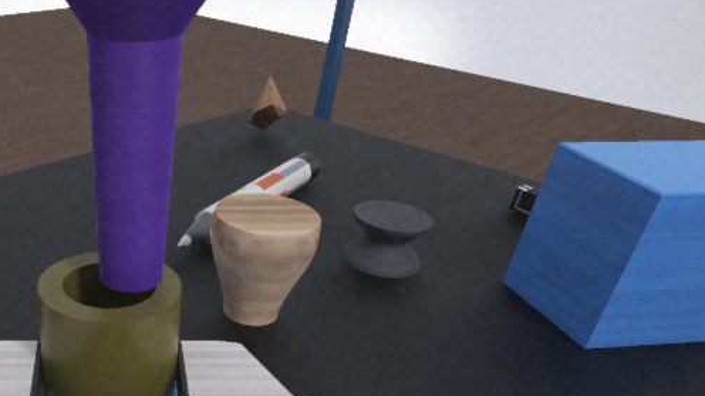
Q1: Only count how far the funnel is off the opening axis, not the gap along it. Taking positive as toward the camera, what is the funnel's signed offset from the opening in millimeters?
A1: -2 mm
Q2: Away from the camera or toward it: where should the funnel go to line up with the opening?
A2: Toward it
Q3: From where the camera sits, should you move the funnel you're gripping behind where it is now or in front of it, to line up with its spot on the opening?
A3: In front
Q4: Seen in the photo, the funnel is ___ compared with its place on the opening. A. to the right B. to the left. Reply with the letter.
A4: A
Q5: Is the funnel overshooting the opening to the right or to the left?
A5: right
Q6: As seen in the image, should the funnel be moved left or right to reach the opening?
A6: Left
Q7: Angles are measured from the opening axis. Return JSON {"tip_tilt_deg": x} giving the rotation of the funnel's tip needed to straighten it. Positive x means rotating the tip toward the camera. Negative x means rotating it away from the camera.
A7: {"tip_tilt_deg": 2}
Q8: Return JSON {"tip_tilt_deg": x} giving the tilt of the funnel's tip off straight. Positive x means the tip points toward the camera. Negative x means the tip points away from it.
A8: {"tip_tilt_deg": -2}
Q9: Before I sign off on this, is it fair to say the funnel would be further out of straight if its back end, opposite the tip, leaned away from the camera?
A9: No
